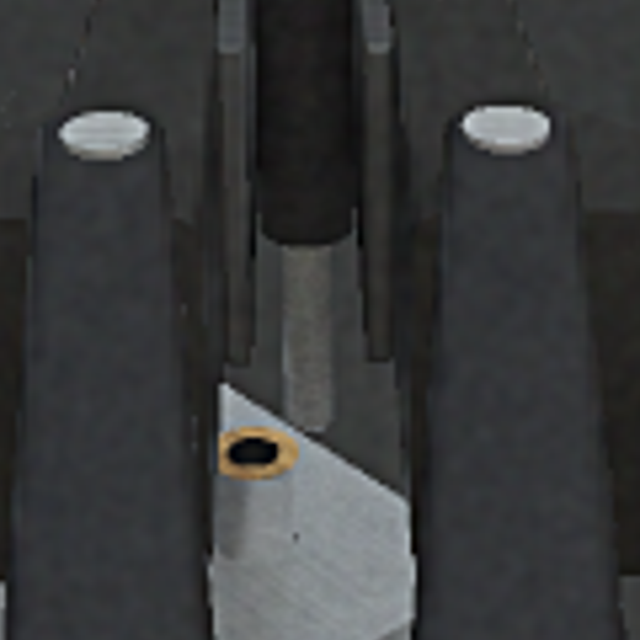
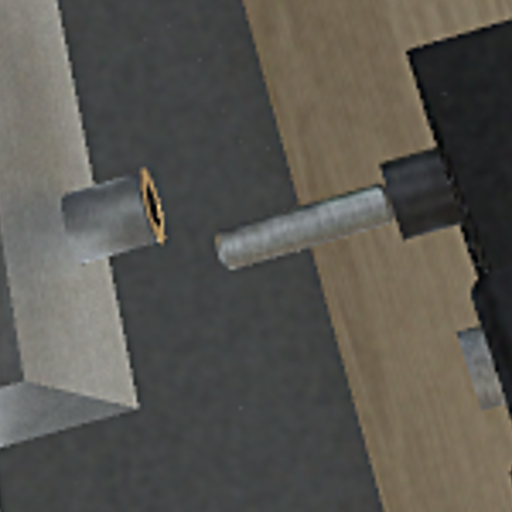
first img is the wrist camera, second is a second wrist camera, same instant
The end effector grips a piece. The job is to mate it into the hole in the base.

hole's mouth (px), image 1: [253, 452]
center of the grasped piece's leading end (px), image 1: [309, 421]
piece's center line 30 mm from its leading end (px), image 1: [304, 85]
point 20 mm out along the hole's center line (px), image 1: [247, 241]
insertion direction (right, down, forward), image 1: [0.02, 0.93, 0.35]
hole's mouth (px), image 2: [152, 205]
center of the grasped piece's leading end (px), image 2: [219, 251]
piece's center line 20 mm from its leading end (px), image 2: [410, 195]
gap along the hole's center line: 5.5 mm
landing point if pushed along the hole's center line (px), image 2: [168, 266]
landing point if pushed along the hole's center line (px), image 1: [310, 477]
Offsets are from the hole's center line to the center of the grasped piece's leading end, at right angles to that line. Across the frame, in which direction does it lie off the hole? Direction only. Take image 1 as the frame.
right
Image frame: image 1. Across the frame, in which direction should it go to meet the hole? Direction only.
left
